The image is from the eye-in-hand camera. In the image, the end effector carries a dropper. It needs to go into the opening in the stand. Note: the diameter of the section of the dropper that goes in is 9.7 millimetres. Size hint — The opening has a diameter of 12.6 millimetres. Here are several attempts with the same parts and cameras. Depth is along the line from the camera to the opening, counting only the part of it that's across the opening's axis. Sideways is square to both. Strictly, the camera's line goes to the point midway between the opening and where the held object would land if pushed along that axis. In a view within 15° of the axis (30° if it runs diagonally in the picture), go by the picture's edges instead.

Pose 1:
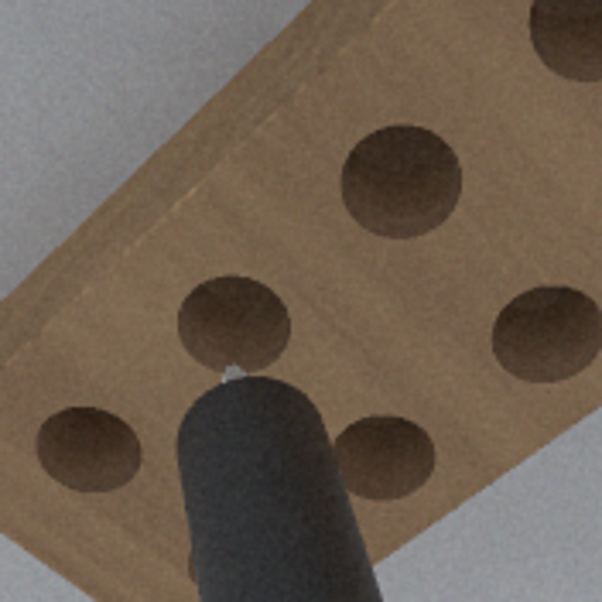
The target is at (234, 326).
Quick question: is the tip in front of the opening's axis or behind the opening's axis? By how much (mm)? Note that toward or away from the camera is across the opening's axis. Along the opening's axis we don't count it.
4.3 mm behind

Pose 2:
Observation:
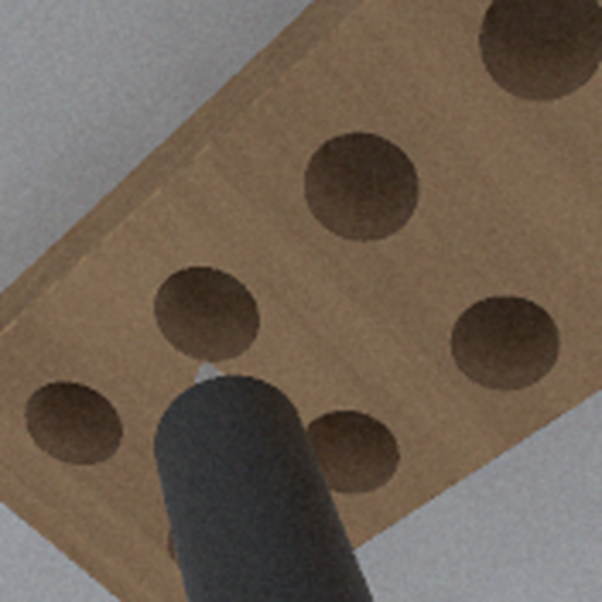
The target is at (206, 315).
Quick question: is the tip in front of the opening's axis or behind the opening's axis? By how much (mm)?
0.9 mm in front

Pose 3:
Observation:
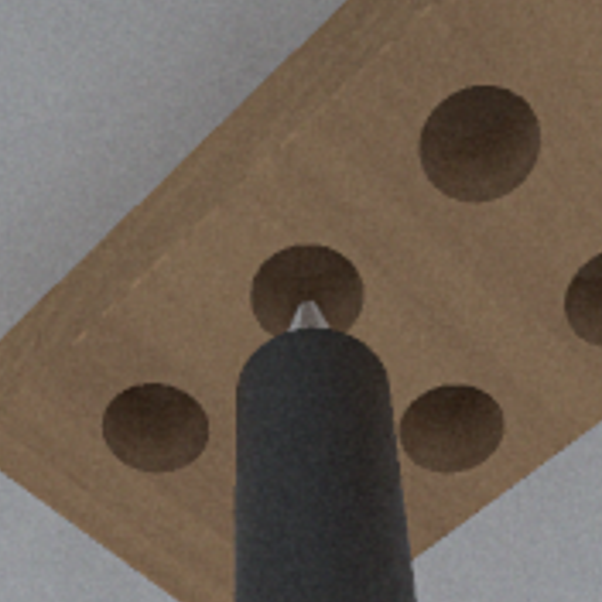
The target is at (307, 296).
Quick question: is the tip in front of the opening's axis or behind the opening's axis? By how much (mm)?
0.0 mm

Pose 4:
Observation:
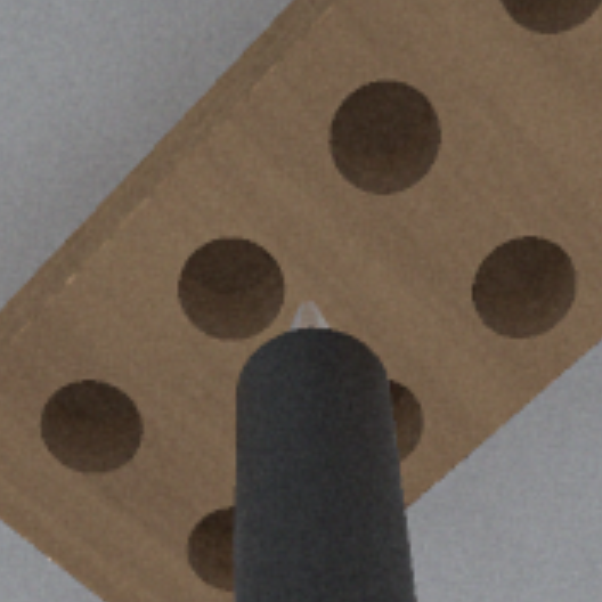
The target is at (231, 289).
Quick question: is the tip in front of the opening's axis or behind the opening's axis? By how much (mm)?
2.3 mm in front

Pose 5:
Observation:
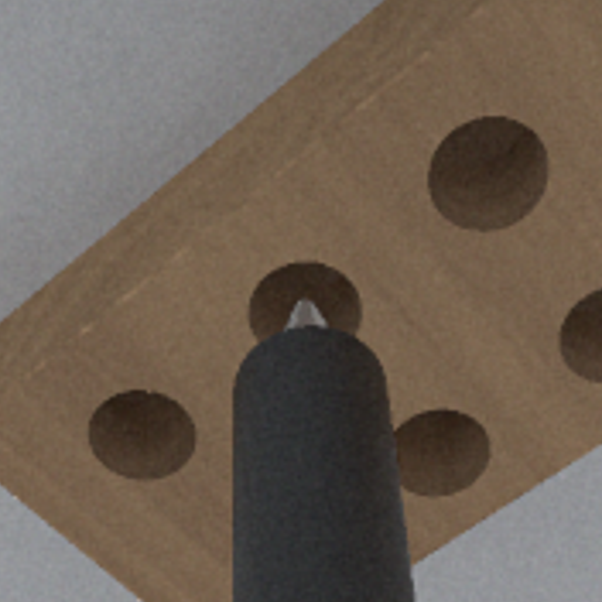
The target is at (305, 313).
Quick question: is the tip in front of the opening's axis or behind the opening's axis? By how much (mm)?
1.5 mm in front

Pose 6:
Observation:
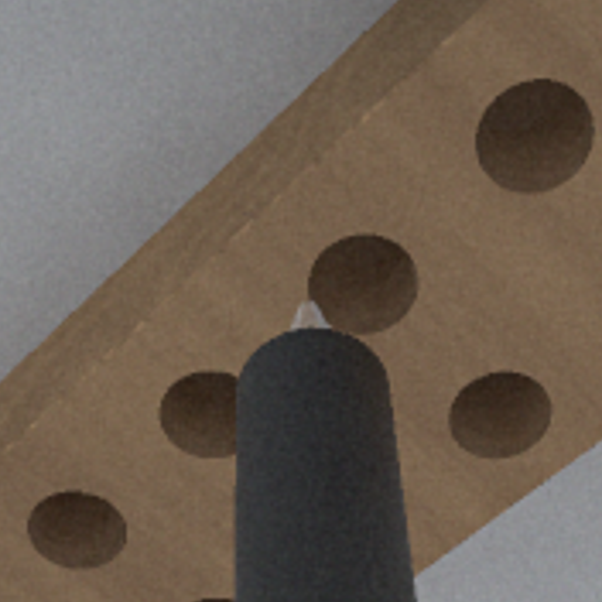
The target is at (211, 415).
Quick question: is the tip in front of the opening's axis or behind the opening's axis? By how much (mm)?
18.5 mm in front

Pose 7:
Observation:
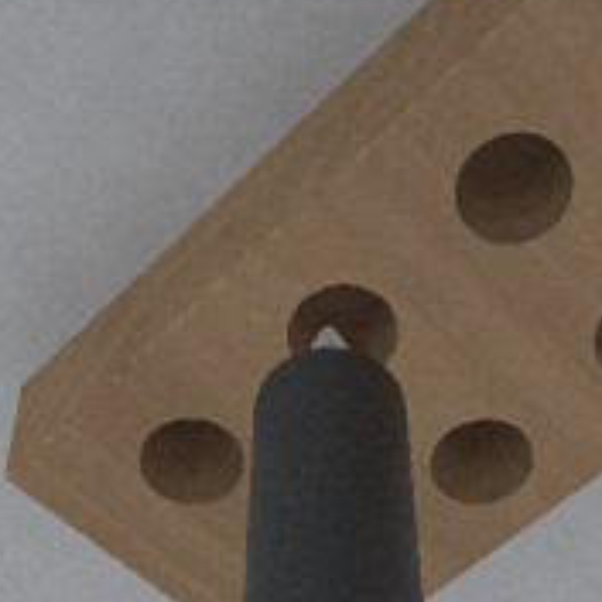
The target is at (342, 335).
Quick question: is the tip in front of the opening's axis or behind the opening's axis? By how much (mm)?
2.0 mm in front

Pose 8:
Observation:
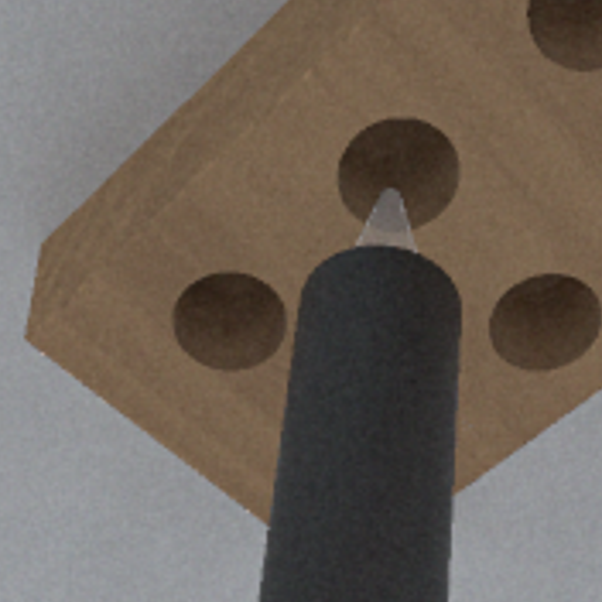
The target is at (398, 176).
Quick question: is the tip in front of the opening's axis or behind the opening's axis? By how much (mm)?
1.0 mm behind
